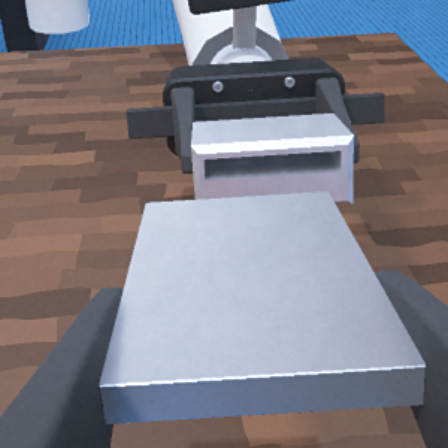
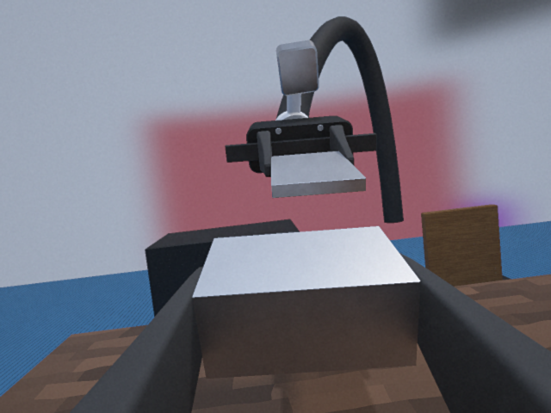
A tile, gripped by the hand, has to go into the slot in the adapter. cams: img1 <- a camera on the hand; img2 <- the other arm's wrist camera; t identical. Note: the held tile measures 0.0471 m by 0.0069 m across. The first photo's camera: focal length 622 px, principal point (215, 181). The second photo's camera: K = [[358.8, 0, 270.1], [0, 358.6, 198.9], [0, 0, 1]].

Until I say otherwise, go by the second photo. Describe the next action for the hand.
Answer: Shift the tile 16 mm left and 3 mm farther from the camera. Then slide it straight in.
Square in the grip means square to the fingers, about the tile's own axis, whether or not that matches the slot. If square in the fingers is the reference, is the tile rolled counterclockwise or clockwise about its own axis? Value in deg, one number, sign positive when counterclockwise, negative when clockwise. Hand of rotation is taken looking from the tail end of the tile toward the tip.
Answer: 0.0
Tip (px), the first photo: (237, 209)
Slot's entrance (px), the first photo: (272, 165)
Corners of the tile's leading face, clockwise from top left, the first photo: (146, 202), (328, 191), (328, 215), (148, 227)
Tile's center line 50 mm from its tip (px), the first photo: (251, 307)
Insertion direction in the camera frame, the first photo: [-0.02, -0.32, 0.95]
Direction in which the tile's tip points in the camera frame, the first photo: [-0.02, -0.32, 0.95]
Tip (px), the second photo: (318, 188)
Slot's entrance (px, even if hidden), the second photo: (298, 251)
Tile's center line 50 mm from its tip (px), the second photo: (308, 166)
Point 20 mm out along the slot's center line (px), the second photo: (294, 229)
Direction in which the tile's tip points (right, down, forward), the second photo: [0.00, 0.30, -0.95]
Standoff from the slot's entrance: 56 mm
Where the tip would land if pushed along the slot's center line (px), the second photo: (338, 232)
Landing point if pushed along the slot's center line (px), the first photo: (229, 151)
